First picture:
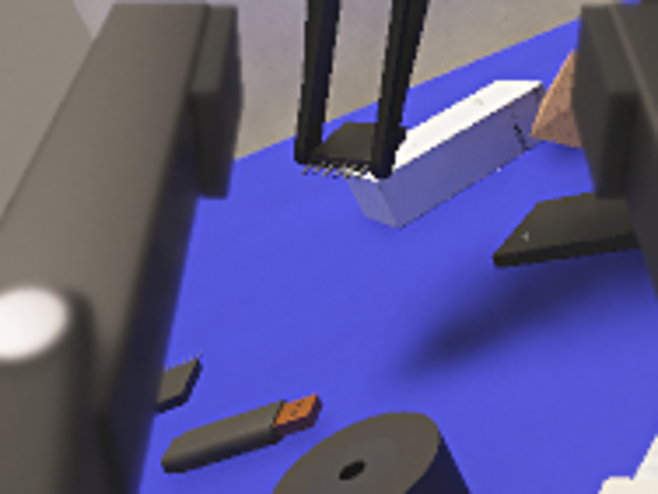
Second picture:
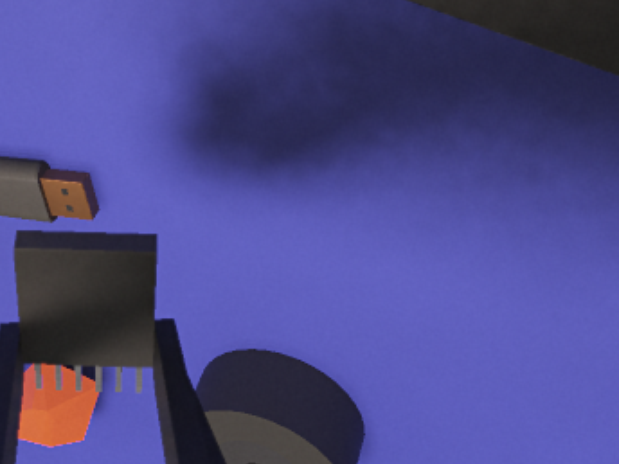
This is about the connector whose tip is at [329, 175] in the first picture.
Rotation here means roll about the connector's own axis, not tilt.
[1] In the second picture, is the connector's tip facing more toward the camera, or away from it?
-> Away
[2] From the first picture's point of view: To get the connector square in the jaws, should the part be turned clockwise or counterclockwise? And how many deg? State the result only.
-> Clockwise, 4°
